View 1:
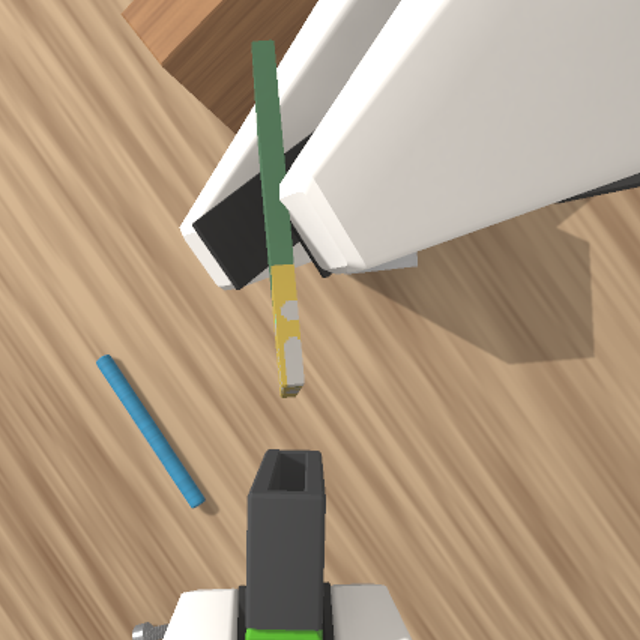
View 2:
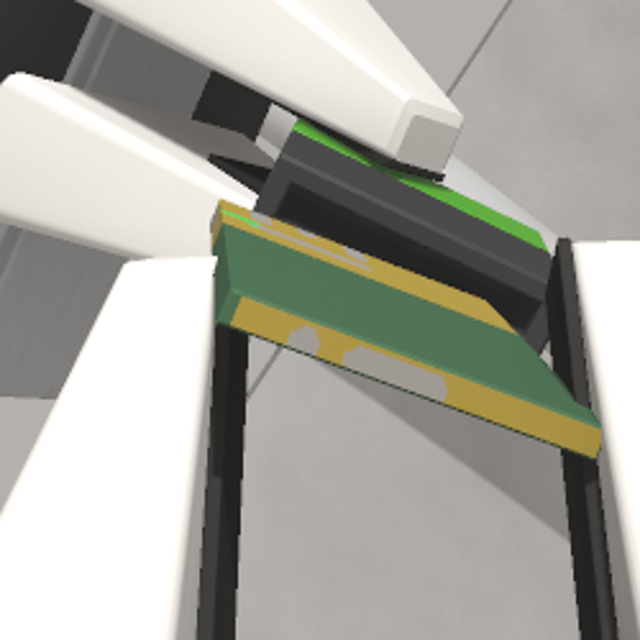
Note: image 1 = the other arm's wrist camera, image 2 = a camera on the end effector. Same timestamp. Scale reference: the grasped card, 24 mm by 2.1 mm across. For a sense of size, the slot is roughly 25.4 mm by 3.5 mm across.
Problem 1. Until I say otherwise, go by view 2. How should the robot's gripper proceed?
Swing the grasped card's rear end 9° left and 3° down in the image, pivoting on its leading end. Twist it 3° clockwise, as seen from its rear end. Shift the grasped card 5.0 mm right and 2.5 mm down in the image. Then guide it straight in.
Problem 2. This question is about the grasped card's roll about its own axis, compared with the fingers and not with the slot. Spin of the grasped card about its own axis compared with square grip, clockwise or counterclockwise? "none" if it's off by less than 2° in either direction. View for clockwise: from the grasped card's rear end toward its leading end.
Clockwise
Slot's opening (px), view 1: (290, 468)
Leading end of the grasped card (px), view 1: (290, 392)
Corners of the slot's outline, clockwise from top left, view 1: (280, 451), (306, 452), (304, 490), (269, 489)
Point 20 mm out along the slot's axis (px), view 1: (294, 296)
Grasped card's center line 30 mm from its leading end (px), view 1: (266, 117)
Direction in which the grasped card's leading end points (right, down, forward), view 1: [0.09, 1.00, 0.01]
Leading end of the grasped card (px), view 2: (350, 261)
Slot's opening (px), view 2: (408, 261)
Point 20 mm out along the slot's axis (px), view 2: (413, 331)
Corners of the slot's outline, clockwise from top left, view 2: (291, 184), (541, 303), (525, 337), (274, 218)
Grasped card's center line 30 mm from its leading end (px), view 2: (413, 367)
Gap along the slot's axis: 9.3 mm
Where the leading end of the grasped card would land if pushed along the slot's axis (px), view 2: (353, 234)
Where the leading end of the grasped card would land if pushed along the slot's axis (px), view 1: (289, 477)
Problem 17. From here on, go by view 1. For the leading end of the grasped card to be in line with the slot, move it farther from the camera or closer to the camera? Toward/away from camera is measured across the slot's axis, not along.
Farther
